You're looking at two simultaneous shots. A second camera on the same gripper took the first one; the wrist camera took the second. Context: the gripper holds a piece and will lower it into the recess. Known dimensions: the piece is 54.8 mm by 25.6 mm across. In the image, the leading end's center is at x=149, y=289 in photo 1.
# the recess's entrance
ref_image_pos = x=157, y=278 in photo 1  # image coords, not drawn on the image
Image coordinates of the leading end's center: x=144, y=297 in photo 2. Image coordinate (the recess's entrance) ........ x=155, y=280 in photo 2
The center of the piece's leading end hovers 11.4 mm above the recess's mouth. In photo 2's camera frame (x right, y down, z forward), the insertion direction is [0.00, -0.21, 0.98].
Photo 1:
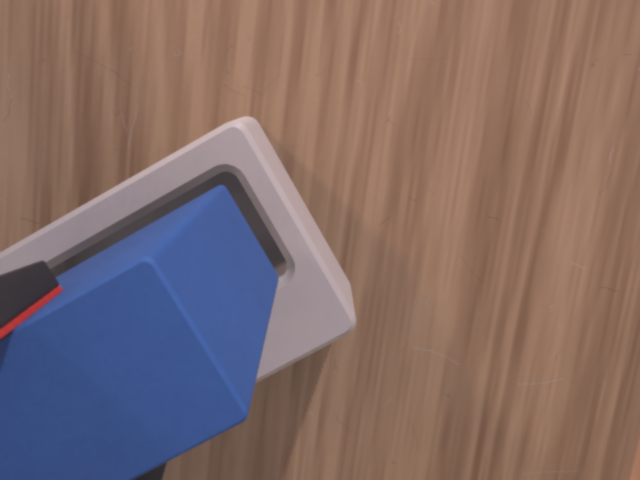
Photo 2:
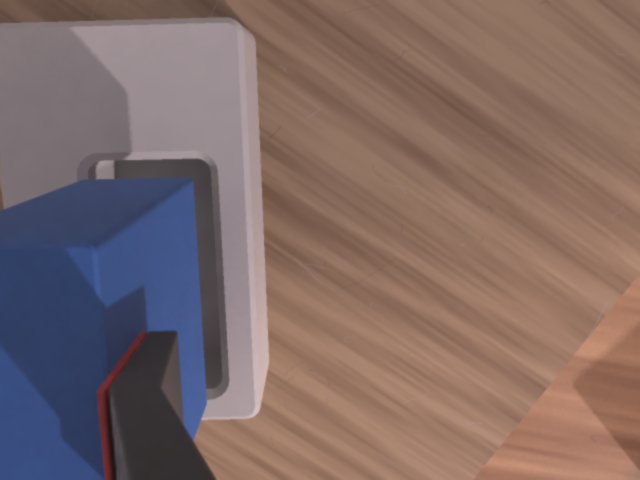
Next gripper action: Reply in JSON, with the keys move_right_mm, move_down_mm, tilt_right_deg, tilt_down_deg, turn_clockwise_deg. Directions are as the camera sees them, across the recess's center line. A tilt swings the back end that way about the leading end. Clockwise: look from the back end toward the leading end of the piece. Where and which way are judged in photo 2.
{"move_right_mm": -0.1, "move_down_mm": -0.9, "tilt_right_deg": 0, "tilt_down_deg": 0, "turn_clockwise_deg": 0}
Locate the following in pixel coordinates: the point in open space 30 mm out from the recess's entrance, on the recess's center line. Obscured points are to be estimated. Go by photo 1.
x=124, y=316
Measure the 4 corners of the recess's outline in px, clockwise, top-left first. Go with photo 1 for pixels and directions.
x=23, y=284, x=230, y=167, x=291, y=273, x=89, y=383
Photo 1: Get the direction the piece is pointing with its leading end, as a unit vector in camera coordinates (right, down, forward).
[0.00, -0.20, 0.98]
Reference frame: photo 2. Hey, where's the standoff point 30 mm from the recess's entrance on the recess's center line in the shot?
x=121, y=319
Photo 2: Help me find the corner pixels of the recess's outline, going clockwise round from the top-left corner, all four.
x=83, y=161, x=208, y=158, x=222, y=392, x=105, y=394
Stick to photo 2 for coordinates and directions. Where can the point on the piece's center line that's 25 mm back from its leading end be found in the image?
x=113, y=333
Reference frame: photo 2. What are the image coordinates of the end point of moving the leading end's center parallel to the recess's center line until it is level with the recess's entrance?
x=156, y=284
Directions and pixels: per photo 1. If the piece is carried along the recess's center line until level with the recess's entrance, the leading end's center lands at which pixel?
x=160, y=276
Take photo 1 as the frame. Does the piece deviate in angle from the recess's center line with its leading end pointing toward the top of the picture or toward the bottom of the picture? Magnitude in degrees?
0°
